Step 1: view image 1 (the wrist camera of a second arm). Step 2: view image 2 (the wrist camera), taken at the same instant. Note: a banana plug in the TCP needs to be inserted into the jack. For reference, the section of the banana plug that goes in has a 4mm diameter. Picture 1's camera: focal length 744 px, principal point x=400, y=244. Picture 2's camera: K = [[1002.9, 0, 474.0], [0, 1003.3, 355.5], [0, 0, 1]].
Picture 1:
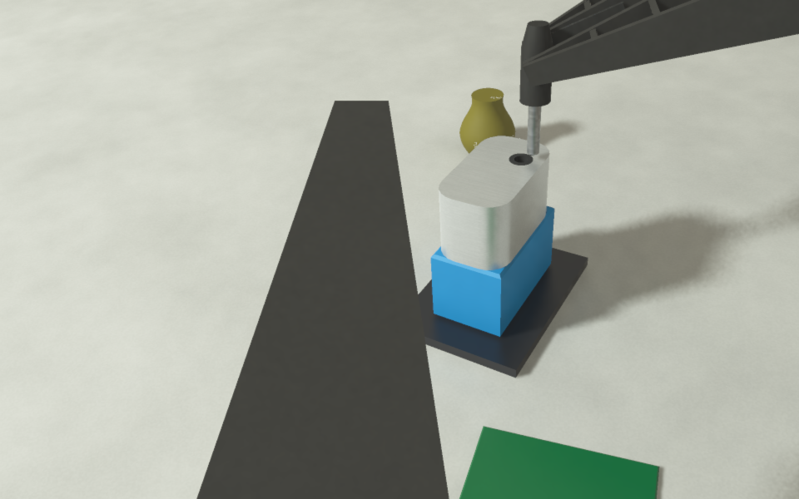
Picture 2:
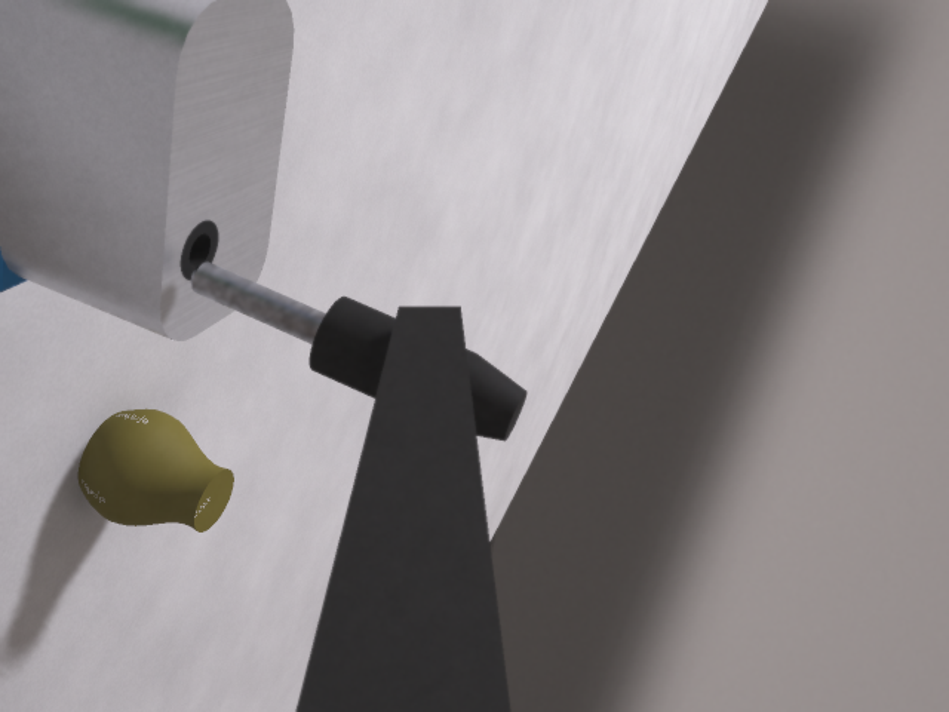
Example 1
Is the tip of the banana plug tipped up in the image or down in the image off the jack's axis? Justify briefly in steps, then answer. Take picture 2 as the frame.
Tip at x=197, y=275
30 mm back along its center line: x=421, y=374
If it were straight, that would be at x=422, y=364
The difference has a component of 10.0 px down in the image
At about 8.78 px/mm, that's 10.0 / 8.78 = 1.1 mm
Its tail end leans asin(1.1 / 30) = 2° that way, so its tip points up in the image
So: Up
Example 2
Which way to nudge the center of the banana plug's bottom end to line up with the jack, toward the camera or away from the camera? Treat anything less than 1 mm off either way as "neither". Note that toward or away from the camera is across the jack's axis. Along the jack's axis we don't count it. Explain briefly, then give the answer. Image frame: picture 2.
Picture 2: tip at x=197, y=275, jack at x=199, y=250
Picture 1: tip at x=532, y=153, jack at x=520, y=159
Let g be the gap along the axis, d the offset away from picture 2's camera, and s the offset downward in picture 2
s ≈ 2.9 mm
In picture 2 it looks 0.8 mm out along the axis: 0.87 g + 0.49 d - 0.01 s = 0.8
In picture 1 it looks 3.7 mm across the axis (right is positive): -0.6 d + 0.8 s = 3.7
Solving: g = 2.2 mm, d = -2.3 mm
So: Away
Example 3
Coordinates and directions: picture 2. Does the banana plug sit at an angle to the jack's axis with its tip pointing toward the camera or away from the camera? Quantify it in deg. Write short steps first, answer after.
If it were straight, the banana plug would be seen about 61° from end-on
It's seen about 65° from end-on
Its tail end leans 65 - 61 = 4° away from the camera, so its tip points toward the camera
So: Toward, 4°
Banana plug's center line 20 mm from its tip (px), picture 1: x=535, y=94
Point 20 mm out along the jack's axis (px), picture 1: x=522, y=102
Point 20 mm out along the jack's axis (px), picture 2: x=343, y=306
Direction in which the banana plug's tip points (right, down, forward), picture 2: [-0.90, -0.39, 0.17]
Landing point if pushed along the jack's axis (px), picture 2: x=181, y=269
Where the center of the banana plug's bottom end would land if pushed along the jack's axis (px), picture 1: x=532, y=159
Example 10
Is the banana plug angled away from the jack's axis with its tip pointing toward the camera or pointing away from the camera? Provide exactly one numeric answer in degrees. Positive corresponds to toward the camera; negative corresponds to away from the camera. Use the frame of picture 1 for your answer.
+4
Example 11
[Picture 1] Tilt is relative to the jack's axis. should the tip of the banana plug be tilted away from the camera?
yes
